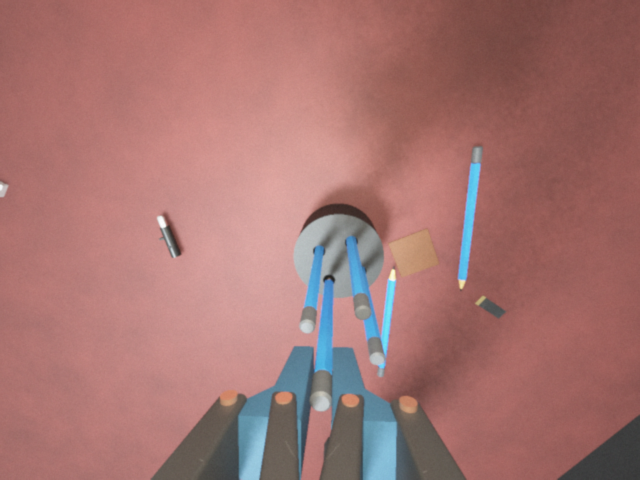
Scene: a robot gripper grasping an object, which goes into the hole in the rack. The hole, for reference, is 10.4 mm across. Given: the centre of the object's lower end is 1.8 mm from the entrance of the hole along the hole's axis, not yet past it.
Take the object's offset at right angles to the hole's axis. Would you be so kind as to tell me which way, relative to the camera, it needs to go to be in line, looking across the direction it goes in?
Away from the camera
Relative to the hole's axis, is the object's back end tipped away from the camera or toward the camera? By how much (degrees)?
9° toward
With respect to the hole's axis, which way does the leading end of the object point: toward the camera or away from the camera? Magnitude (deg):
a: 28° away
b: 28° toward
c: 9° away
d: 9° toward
c
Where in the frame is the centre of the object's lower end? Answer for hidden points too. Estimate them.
(329, 278)
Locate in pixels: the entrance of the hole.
(329, 280)
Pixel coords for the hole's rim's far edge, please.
(328, 285)
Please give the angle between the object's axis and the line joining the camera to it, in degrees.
18
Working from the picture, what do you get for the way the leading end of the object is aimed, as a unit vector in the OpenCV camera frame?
[0.05, -0.17, 0.98]
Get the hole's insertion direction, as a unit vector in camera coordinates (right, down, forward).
[0.05, -0.33, 0.94]
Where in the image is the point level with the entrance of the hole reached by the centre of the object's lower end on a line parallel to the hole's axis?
(329, 277)
